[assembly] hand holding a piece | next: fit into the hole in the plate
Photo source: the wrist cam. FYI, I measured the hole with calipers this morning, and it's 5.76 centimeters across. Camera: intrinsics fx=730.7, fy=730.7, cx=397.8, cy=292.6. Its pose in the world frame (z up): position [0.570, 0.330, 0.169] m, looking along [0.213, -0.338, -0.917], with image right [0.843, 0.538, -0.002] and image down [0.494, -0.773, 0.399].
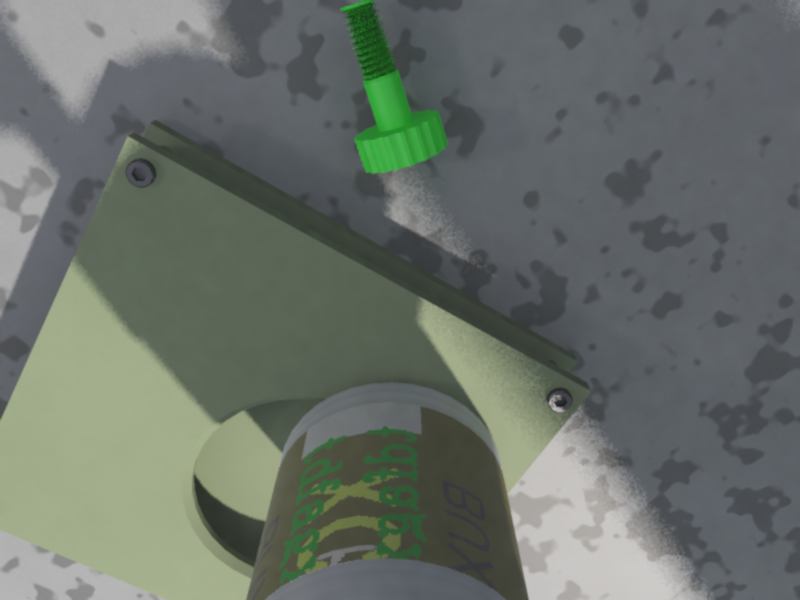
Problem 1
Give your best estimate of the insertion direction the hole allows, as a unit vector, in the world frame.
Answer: [0.00, 0.00, -1.00]
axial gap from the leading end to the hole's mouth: 0.2 mm
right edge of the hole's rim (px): (413, 509)
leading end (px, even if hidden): (390, 473)
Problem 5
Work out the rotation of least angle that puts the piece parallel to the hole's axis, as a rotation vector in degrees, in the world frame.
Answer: [0, 0, 0]
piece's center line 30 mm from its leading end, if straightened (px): (389, 561)
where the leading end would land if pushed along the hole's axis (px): (390, 472)
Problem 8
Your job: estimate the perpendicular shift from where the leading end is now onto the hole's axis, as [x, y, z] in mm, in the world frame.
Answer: [-14.5, -19.3, 0.0]
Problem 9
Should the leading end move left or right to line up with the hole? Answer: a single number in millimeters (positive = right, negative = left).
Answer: -21.5
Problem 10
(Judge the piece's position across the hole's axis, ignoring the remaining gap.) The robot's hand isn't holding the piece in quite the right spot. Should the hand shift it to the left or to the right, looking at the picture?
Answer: It should shift it to the left.
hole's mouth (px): (302, 499)
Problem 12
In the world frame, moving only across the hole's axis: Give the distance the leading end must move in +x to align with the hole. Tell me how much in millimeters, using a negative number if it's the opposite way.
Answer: -14.5
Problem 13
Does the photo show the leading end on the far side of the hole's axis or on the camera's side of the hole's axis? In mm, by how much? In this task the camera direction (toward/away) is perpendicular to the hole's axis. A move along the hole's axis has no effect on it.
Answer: camera's side, 11.0 mm
